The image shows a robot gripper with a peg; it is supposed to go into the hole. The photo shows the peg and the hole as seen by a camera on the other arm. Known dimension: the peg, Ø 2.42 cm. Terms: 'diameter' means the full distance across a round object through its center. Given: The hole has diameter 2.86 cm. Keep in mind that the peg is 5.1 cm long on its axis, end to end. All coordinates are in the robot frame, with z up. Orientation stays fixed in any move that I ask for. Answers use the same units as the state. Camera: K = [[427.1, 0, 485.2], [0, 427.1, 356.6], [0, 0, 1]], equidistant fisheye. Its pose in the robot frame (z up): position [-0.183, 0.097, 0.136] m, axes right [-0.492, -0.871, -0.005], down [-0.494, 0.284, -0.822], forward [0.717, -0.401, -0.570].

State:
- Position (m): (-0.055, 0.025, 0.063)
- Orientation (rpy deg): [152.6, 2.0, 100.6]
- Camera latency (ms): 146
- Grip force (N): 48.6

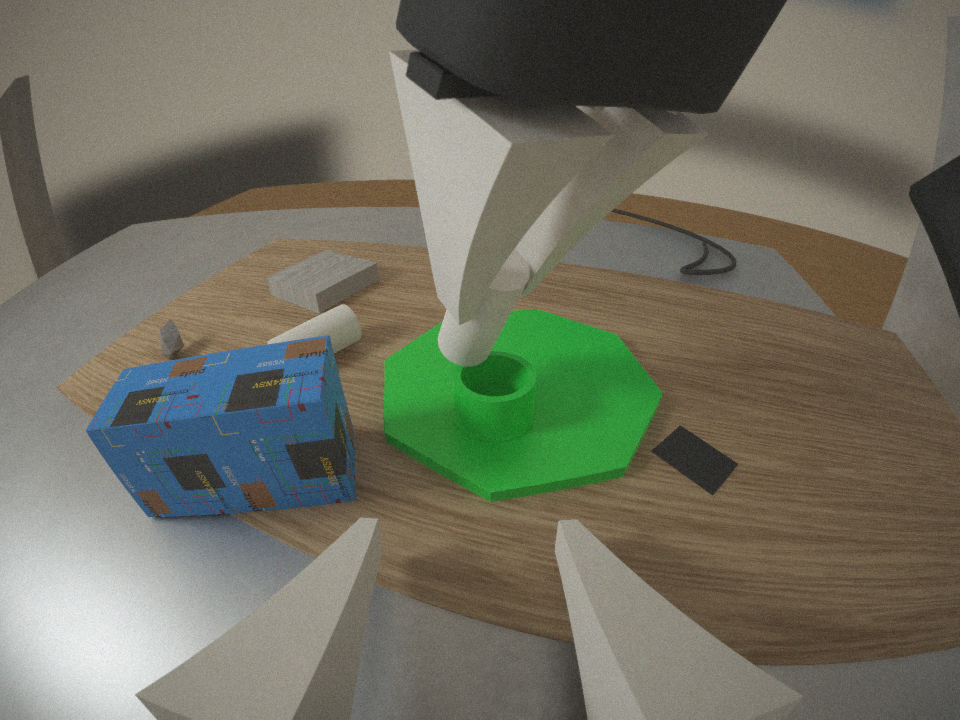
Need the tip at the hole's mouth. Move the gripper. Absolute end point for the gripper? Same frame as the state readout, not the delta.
(-0.075, 0.021, 0.057)
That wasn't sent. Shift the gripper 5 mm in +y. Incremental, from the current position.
(0.000, 0.005, 0.000)
